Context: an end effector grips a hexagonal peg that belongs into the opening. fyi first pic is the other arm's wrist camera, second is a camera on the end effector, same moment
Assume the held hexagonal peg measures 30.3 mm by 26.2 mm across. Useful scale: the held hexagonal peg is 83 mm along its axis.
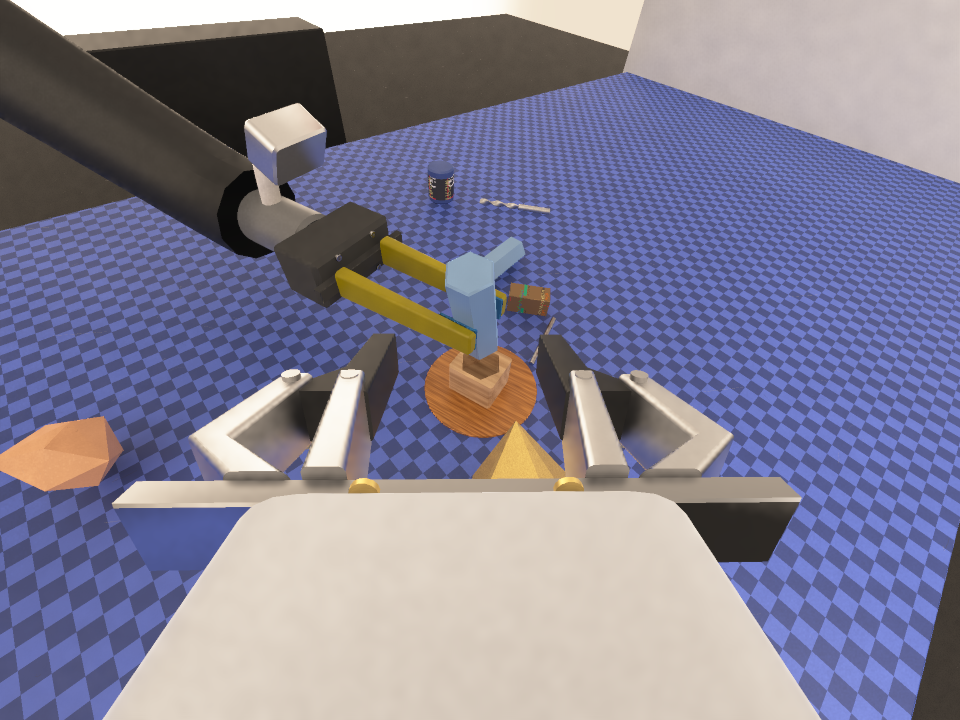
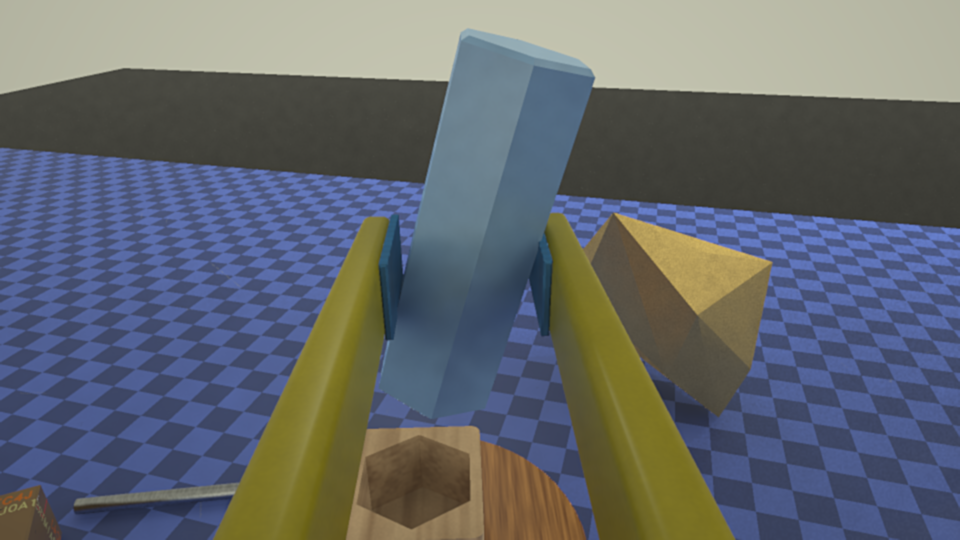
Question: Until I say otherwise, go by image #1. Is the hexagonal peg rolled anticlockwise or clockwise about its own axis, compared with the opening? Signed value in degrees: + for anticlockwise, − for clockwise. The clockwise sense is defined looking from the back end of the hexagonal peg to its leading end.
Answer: 0
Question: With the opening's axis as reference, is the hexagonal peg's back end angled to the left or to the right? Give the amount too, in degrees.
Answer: 6° left
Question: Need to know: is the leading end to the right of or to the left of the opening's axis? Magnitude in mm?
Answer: 2 mm left
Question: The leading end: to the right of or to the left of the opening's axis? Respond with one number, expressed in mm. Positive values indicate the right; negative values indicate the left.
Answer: -2
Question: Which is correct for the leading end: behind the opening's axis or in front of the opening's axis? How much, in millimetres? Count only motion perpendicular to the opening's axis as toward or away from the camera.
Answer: 6 mm in front
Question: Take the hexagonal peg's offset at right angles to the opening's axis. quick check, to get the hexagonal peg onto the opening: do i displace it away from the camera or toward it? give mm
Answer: away from the camera, 6 mm
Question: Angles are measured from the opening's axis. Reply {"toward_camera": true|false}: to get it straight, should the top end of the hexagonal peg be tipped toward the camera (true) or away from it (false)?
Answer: {"toward_camera": false}
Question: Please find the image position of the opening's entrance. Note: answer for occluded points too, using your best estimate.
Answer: [481, 362]
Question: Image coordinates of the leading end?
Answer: [479, 342]
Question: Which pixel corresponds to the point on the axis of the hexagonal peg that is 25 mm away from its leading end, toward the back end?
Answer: [477, 325]
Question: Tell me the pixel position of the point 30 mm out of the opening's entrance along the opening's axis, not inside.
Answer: [483, 338]
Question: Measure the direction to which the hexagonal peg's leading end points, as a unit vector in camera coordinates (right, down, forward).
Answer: [0.07, 0.41, 0.91]
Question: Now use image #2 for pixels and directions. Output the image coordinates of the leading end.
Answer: [432, 383]
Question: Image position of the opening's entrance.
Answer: [415, 477]
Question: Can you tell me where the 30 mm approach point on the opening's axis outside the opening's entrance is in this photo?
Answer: [408, 389]
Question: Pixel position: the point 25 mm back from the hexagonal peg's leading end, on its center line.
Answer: [456, 299]
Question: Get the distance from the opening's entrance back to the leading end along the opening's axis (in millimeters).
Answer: 32
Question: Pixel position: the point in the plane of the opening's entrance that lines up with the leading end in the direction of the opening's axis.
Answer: [437, 476]
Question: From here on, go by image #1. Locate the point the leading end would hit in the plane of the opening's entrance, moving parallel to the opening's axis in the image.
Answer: [477, 367]
